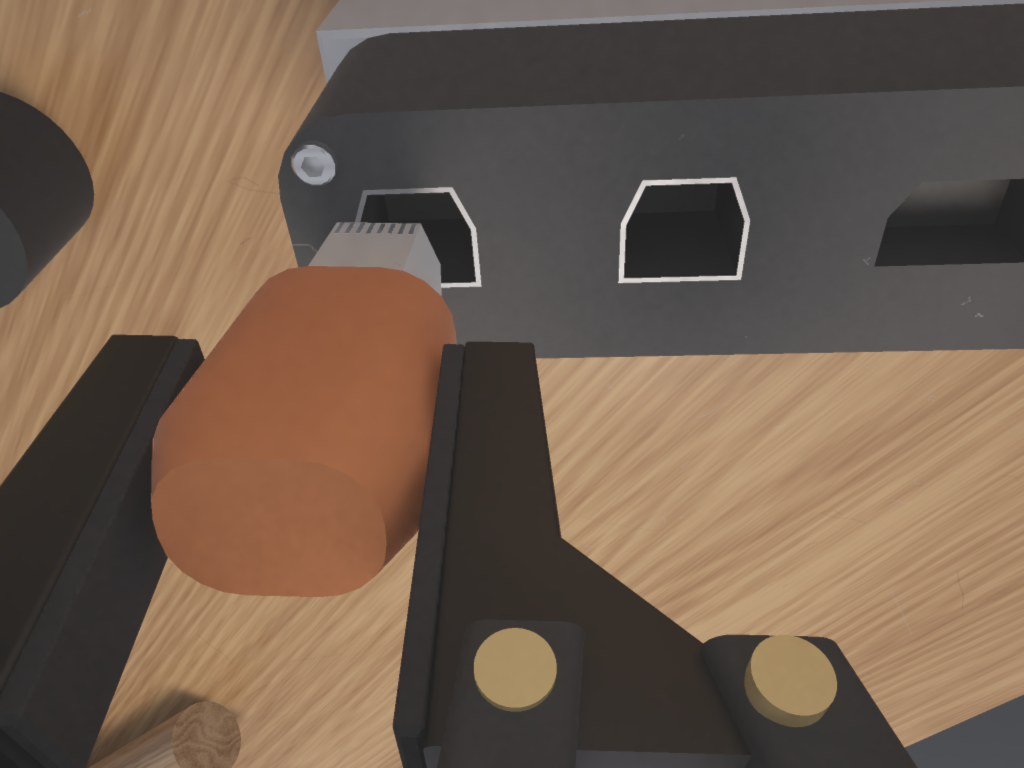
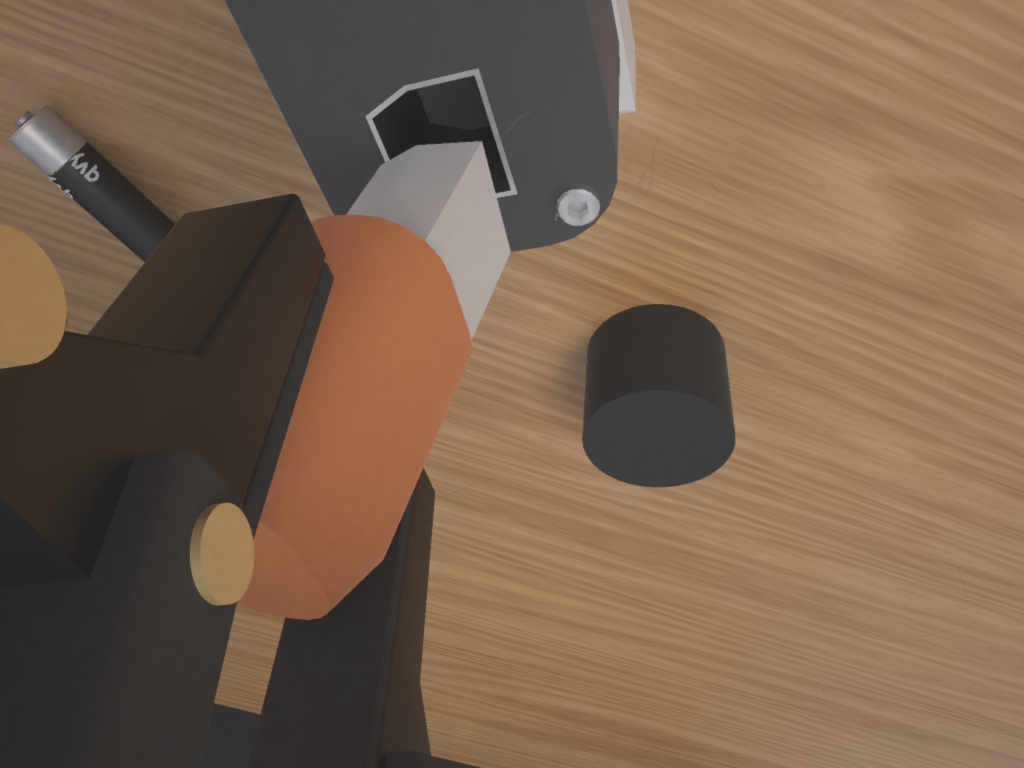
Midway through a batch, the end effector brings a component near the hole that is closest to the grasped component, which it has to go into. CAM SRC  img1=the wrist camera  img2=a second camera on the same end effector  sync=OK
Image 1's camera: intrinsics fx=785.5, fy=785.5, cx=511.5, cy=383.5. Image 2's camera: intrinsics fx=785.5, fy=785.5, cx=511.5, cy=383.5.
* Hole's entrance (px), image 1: (415, 240)
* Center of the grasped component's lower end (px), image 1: (383, 272)
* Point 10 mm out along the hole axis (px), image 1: (404, 283)
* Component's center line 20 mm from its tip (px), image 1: (349, 349)
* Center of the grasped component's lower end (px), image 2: (445, 200)
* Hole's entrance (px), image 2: (440, 147)
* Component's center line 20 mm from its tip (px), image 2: (377, 318)
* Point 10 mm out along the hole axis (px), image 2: (424, 195)
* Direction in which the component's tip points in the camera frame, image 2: [0.27, -0.71, 0.65]
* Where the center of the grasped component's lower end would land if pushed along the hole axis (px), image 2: (454, 169)
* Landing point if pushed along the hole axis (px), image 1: (391, 245)
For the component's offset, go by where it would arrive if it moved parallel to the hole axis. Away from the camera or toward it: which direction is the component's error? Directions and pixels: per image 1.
Away from the camera.
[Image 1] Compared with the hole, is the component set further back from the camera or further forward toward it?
Further back
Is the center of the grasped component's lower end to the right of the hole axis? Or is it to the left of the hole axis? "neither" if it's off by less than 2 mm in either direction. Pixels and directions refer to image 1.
Left
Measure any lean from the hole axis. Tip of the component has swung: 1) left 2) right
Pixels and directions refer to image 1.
2
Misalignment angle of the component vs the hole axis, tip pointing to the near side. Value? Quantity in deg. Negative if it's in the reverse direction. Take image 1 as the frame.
-9
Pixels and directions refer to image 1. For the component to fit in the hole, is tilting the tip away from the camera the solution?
No
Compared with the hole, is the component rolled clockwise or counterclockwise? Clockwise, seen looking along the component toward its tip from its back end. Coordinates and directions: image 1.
Clockwise
